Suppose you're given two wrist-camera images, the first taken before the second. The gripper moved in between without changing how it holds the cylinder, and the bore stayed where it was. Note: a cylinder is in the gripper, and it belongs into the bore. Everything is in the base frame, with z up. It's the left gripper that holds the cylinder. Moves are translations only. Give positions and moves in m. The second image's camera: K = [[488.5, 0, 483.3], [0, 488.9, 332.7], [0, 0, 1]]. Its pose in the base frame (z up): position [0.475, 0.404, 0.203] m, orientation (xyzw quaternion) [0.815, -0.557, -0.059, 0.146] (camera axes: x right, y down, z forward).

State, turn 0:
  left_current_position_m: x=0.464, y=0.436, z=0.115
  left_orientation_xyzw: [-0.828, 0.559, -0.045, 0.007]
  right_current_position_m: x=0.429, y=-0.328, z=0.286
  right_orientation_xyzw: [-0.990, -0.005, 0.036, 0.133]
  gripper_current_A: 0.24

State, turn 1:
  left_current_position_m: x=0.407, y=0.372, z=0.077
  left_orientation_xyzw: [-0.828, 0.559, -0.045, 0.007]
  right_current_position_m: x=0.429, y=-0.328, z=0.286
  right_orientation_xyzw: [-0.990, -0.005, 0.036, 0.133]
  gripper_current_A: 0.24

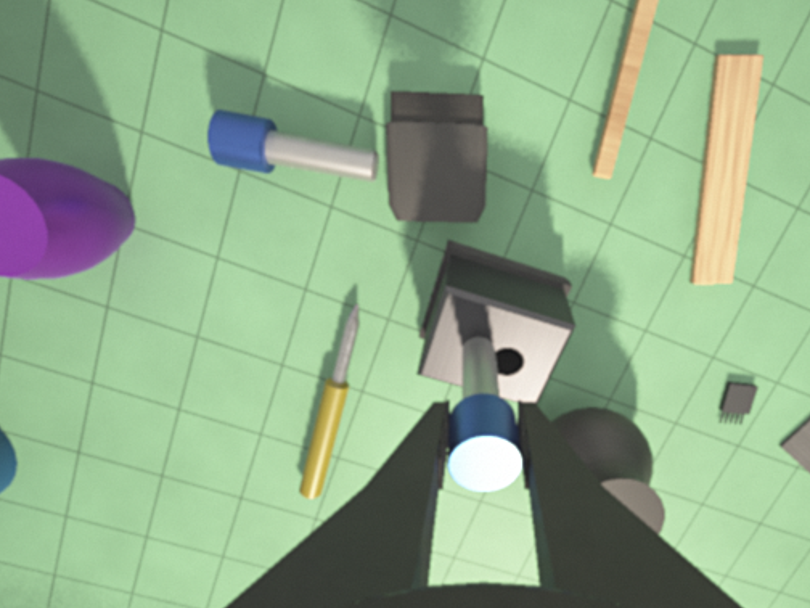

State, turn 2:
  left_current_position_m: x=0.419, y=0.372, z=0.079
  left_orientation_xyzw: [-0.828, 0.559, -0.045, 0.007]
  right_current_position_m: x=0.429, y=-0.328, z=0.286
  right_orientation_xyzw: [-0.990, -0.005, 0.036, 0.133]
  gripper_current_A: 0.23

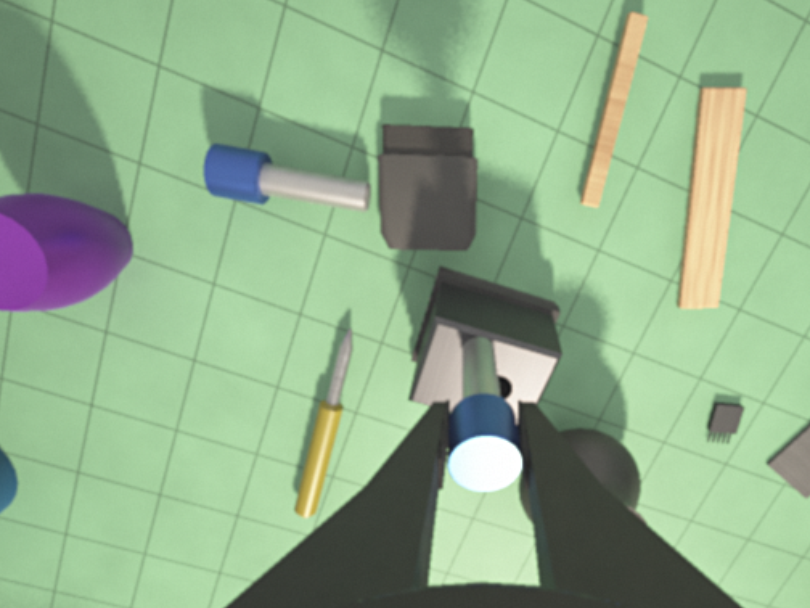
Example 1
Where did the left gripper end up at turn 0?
x=0.464, y=0.436, z=0.115
